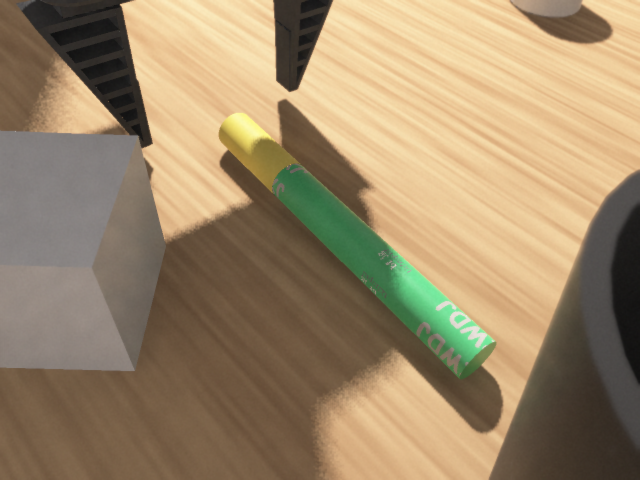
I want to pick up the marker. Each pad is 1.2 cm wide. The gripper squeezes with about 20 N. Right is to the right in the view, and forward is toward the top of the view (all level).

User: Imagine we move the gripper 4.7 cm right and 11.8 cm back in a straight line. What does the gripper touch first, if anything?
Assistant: The plastic cube
